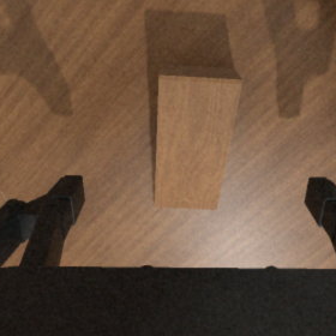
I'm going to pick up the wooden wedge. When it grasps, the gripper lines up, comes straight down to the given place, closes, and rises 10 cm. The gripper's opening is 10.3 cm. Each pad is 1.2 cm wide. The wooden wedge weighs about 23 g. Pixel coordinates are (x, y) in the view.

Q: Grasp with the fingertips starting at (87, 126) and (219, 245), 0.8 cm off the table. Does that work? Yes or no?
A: No
